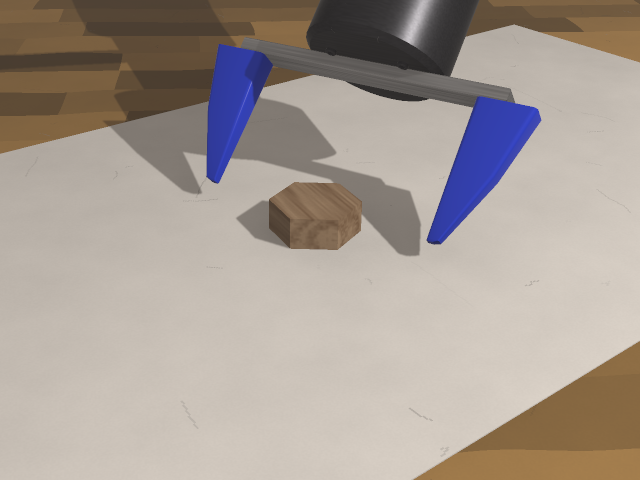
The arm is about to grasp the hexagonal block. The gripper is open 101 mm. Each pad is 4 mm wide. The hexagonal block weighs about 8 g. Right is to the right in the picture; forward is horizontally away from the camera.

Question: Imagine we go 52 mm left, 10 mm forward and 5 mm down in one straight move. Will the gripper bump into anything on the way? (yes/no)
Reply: yes
